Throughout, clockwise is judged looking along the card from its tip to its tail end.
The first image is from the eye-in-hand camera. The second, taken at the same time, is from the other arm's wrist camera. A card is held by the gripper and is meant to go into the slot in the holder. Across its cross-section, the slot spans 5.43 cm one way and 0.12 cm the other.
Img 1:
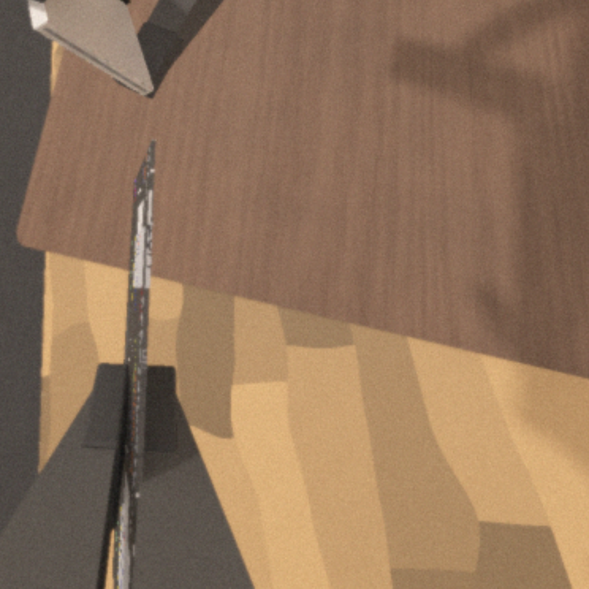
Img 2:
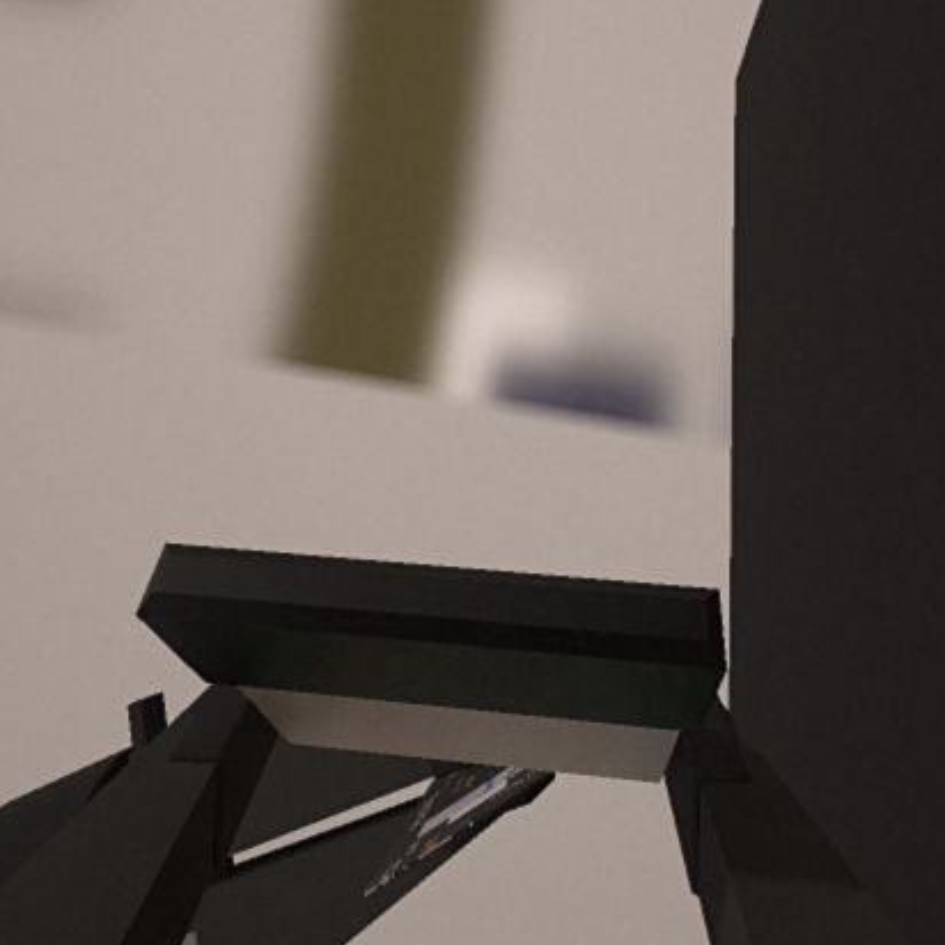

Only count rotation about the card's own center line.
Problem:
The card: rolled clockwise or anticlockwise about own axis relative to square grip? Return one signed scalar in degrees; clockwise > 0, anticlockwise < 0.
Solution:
-6.9
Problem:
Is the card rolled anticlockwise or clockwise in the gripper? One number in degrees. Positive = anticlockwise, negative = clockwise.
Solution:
+6.9
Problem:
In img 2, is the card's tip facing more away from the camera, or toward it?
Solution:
toward
